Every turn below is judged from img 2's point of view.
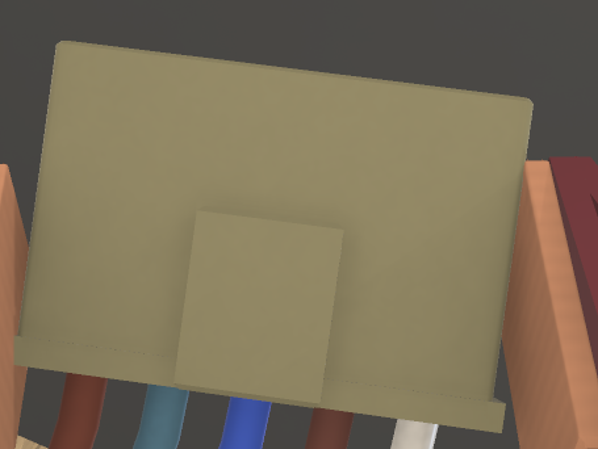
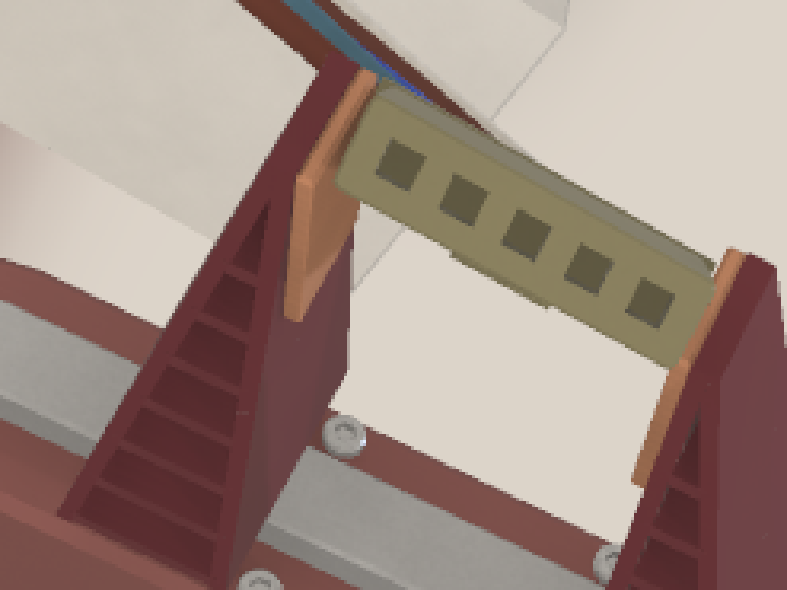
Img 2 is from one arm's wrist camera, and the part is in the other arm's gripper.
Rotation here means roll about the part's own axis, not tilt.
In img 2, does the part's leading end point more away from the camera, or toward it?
toward
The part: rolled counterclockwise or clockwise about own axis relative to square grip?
clockwise
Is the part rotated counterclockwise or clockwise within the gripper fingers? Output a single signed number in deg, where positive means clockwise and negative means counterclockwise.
4
